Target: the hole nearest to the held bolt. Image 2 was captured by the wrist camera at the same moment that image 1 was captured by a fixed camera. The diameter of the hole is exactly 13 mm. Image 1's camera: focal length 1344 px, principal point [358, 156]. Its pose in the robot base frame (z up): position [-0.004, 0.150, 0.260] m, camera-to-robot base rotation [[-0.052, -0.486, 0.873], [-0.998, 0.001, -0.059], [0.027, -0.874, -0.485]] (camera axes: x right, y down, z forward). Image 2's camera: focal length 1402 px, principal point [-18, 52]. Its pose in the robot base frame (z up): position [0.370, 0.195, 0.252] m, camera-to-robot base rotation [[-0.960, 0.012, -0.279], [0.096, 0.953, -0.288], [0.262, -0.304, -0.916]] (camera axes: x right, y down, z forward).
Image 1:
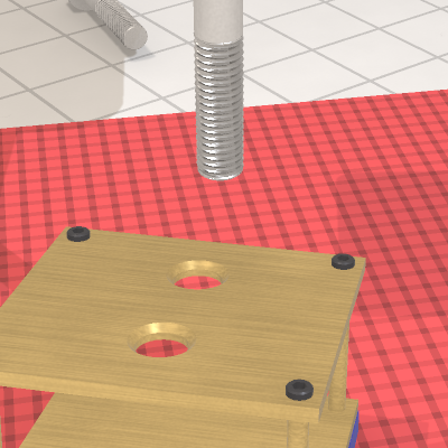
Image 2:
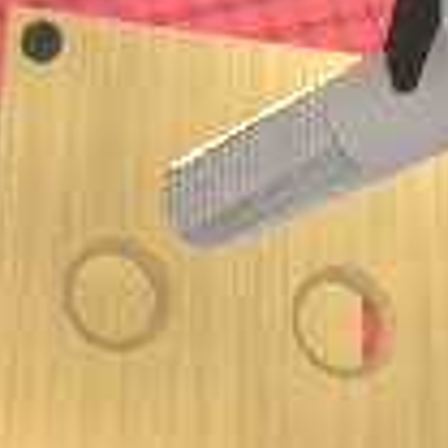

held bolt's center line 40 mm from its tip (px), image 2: [383, 113]
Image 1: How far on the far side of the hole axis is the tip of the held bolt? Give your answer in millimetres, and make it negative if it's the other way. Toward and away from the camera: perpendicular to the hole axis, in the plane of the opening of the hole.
-4
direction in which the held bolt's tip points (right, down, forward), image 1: [-0.05, 0.84, 0.54]
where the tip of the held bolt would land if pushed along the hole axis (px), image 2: [137, 251]
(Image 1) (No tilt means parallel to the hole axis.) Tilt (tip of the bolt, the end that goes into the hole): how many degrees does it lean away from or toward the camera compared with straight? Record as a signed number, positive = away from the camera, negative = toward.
10.3°
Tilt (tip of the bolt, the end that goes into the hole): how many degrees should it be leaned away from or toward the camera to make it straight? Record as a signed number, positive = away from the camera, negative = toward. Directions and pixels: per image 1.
-10.3°
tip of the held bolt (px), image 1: [220, 168]
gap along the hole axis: 32 mm
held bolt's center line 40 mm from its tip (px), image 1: [218, 28]
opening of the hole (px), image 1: [197, 274]
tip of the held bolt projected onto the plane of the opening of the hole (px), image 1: [219, 281]
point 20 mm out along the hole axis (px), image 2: [153, 269]
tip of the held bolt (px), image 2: [201, 202]
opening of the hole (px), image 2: [117, 293]
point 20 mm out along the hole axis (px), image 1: [197, 205]
